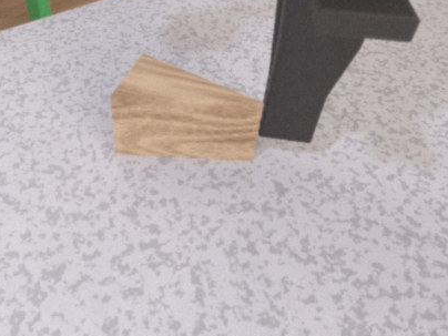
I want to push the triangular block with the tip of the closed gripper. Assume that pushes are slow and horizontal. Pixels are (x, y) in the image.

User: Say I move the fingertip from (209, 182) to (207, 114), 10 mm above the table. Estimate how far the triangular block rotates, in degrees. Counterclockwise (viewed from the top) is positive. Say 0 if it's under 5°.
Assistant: 58
